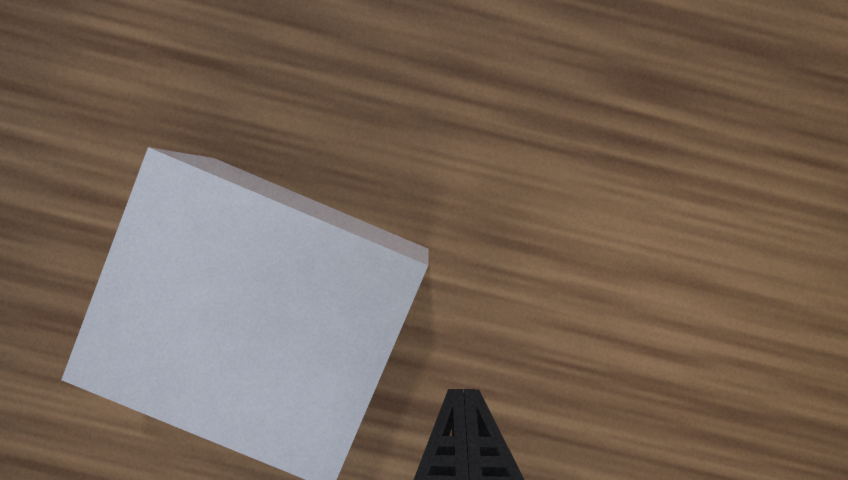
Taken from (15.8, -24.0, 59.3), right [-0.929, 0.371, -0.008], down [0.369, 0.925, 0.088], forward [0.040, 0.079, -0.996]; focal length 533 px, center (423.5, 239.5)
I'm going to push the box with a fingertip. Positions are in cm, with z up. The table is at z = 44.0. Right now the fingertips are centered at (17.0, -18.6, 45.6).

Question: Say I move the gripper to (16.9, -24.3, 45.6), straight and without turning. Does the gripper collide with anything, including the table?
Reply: Yes.
